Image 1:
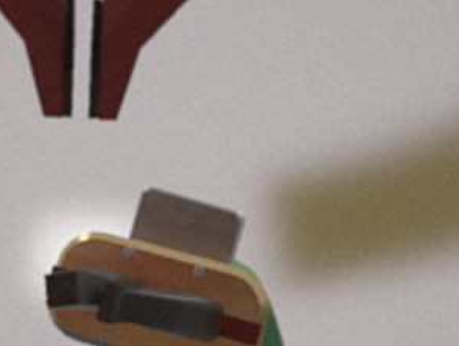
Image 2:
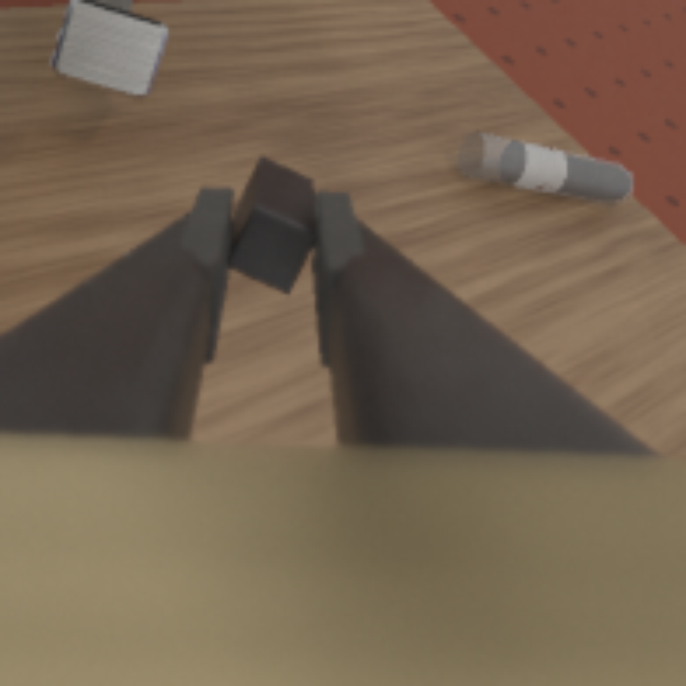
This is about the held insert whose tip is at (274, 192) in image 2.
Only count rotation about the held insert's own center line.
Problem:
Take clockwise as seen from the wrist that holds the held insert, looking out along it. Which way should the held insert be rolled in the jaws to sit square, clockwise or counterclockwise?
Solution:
counterclockwise
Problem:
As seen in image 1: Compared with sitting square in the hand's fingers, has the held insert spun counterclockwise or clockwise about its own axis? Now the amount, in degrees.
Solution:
counterclockwise, 23°
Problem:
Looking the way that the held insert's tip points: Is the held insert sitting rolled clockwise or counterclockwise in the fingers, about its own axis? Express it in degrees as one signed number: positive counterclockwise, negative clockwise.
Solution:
-23
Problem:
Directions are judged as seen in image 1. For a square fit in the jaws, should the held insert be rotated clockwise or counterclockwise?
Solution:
clockwise
